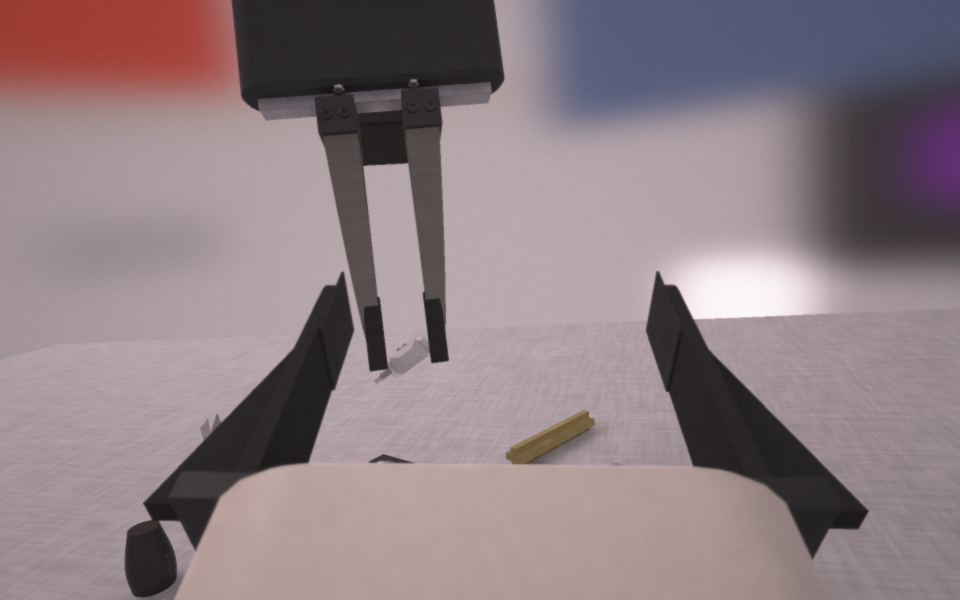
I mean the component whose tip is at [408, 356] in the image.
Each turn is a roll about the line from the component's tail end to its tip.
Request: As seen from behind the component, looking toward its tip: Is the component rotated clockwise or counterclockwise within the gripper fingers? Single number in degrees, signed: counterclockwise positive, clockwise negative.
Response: -30
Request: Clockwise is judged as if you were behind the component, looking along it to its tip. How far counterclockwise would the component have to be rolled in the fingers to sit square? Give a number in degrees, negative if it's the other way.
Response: 30
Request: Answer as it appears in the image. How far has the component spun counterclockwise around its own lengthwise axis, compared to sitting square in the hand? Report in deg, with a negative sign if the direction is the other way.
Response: 30
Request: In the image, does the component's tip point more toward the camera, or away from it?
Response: Toward
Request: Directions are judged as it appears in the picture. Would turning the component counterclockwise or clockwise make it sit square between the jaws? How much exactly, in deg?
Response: Clockwise, 30°
